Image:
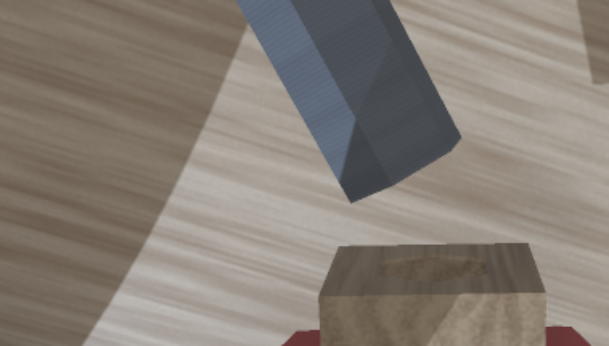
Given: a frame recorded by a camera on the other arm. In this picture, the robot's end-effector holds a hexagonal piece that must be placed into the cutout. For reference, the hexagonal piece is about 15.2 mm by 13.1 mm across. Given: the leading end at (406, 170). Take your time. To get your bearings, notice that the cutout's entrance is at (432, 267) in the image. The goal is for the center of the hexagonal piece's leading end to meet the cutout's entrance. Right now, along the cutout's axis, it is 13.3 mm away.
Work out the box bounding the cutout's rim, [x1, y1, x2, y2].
[378, 254, 487, 280]
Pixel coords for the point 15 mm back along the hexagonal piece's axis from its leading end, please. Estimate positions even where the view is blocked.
(341, 49)
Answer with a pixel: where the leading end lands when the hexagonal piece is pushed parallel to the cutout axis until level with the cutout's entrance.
(409, 284)
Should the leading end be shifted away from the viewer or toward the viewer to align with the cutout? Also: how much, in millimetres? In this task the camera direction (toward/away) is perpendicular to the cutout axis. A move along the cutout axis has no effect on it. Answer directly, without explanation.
away, 8.8 mm
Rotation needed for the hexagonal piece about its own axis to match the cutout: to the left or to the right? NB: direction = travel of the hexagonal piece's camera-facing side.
right
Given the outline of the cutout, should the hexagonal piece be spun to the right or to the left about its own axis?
right
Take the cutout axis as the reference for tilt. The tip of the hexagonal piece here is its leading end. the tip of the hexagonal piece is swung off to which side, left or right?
right
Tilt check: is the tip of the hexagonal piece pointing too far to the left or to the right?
right
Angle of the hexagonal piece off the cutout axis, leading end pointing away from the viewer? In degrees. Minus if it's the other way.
-1
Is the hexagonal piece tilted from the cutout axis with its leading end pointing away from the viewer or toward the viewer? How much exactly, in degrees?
toward, 1°
